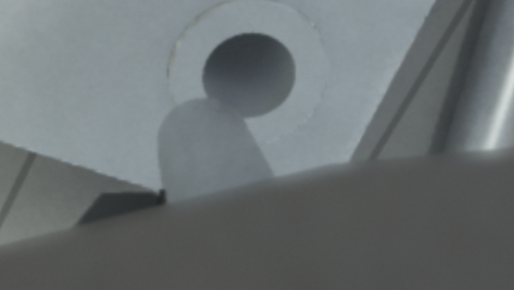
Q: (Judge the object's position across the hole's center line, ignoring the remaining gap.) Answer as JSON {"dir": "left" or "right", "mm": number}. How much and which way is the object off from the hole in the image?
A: {"dir": "left", "mm": 8}
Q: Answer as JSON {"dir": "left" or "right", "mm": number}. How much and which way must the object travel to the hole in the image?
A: {"dir": "right", "mm": 8}
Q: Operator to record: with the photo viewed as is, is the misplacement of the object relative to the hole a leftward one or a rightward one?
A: Leftward
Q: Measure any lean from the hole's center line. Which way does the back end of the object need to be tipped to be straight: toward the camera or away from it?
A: The back end needs to be tipped away from the camera.
